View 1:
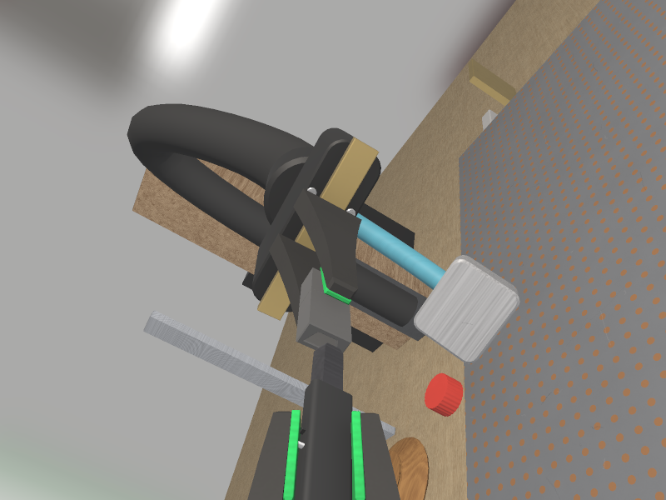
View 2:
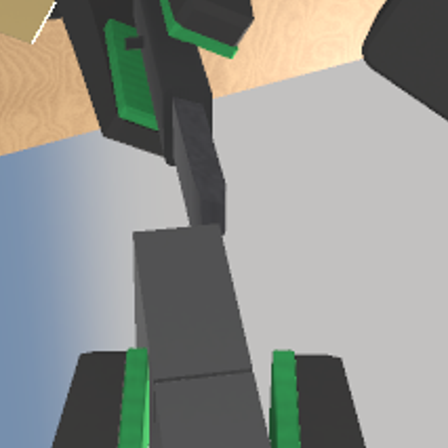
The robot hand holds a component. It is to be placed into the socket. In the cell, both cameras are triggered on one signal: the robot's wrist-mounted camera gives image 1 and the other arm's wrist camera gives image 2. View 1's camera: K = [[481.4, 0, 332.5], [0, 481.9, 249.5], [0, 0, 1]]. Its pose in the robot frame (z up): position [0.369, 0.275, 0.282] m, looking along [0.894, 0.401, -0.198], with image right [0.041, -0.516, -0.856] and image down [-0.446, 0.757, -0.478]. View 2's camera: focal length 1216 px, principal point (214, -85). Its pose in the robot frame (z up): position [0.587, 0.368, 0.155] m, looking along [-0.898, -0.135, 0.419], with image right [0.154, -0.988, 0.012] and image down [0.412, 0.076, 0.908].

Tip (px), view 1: (331, 348)
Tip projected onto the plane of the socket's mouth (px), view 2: (226, 278)
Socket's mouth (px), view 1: (323, 342)
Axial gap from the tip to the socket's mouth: 8.8 mm
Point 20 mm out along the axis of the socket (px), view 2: (154, 158)
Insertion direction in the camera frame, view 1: [0.00, -0.47, 0.88]
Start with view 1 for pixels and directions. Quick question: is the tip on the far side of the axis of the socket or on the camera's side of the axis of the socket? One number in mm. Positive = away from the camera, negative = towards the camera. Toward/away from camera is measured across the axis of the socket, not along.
-4.7
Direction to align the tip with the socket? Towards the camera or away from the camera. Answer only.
Away
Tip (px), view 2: (213, 221)
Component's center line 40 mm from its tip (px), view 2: (163, 33)
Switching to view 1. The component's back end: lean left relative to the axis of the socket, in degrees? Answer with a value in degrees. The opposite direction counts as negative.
+2
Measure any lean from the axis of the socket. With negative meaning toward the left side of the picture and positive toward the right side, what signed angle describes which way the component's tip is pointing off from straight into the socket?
+2°
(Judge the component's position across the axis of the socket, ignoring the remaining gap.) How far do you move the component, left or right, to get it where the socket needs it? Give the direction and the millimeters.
2.3 mm left
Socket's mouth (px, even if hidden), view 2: (175, 281)
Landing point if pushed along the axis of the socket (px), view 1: (331, 329)
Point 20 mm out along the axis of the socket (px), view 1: (322, 389)
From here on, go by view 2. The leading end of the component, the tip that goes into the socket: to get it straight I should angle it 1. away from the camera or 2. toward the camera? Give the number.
1
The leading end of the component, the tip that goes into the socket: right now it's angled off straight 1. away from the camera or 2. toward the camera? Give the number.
2
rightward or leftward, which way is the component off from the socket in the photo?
rightward
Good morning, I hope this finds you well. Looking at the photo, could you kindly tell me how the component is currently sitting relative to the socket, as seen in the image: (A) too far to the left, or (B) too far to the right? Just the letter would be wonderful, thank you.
B
